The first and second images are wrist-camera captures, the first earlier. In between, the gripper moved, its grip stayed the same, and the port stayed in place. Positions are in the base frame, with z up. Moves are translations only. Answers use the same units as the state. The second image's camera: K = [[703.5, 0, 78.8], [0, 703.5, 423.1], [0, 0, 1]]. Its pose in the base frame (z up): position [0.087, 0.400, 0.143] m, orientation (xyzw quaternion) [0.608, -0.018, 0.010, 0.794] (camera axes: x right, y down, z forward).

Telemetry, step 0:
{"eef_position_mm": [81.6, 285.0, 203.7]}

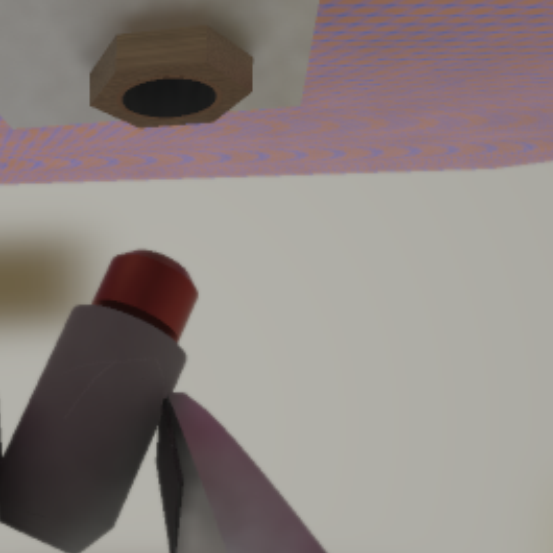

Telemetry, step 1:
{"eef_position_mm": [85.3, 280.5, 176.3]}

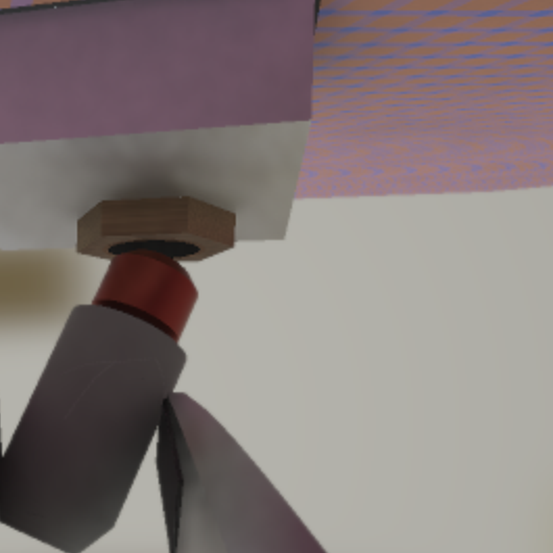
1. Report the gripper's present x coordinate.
85.3
